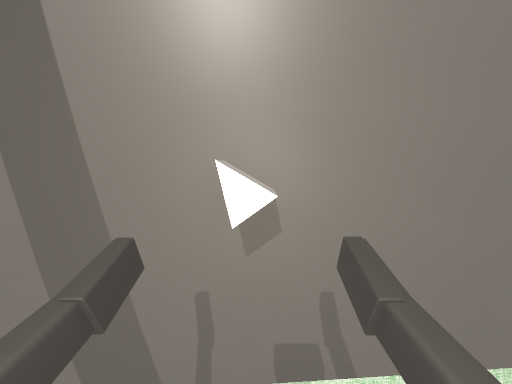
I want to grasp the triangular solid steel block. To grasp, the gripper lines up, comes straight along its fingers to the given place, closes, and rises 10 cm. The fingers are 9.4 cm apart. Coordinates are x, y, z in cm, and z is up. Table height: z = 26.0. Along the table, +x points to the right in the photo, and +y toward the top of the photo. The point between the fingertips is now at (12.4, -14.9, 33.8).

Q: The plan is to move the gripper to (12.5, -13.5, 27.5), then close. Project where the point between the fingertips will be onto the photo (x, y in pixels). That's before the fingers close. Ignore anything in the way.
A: (248, 200)

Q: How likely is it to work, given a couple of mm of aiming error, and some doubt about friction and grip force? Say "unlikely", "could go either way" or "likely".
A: could go either way

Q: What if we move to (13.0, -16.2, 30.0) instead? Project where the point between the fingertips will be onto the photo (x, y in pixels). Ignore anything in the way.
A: (253, 246)

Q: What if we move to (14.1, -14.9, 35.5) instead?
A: (279, 271)

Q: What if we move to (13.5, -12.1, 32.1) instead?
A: (262, 189)

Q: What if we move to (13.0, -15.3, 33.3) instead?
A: (251, 255)
